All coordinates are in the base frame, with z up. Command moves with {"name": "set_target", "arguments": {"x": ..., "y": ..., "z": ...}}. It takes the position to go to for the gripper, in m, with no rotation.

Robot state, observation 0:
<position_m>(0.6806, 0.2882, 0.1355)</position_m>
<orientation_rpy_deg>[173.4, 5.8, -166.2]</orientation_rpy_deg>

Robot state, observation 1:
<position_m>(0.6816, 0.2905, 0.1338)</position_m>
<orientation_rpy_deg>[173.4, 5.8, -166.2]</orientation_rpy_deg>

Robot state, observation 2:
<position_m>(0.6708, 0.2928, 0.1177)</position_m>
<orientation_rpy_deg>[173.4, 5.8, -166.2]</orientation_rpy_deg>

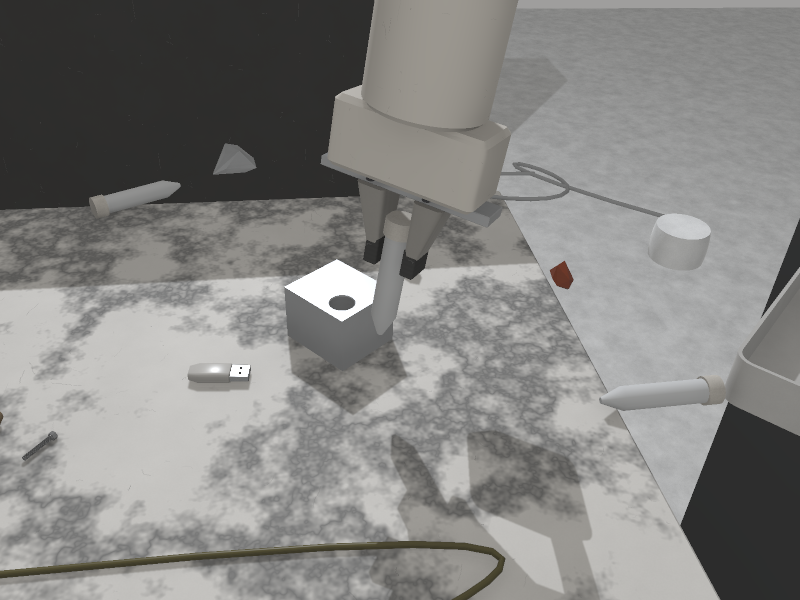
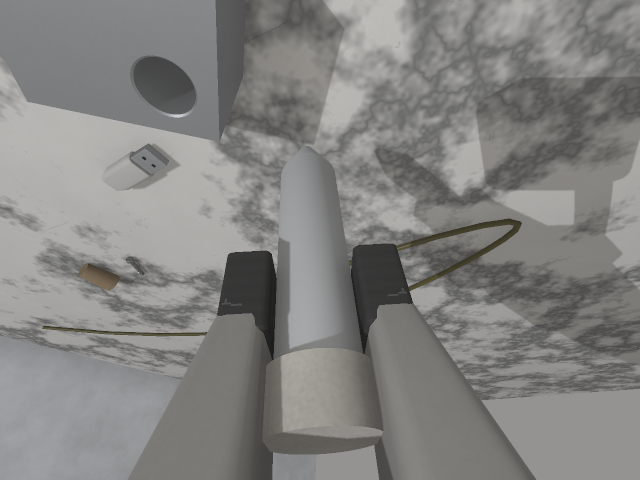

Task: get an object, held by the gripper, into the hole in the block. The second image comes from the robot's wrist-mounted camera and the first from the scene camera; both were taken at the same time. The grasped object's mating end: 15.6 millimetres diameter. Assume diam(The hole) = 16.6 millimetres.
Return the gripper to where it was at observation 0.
{"name": "set_target", "arguments": {"x": 0.6806, "y": 0.2882, "z": 0.1355}}

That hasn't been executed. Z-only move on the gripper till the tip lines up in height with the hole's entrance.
{"name": "set_target", "arguments": {"x": 0.6708, "y": 0.2928, "z": 0.1150}}

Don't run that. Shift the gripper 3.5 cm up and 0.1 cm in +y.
{"name": "set_target", "arguments": {"x": 0.6708, "y": 0.2938, "z": 0.1527}}
